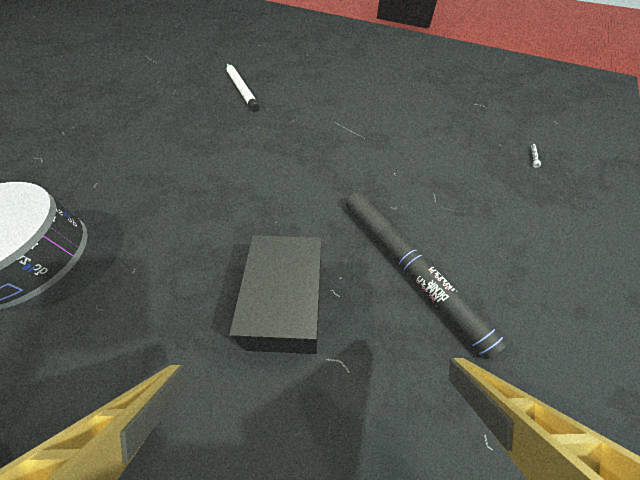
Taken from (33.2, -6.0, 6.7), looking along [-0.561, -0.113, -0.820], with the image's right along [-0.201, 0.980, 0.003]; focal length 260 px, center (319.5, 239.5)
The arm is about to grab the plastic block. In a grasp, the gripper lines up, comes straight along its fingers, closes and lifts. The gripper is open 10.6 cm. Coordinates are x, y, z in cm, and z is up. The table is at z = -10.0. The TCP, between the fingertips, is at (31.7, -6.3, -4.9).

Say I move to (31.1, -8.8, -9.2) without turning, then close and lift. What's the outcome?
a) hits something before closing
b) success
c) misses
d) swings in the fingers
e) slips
c

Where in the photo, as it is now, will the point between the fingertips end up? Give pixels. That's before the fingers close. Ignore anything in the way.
(277, 362)
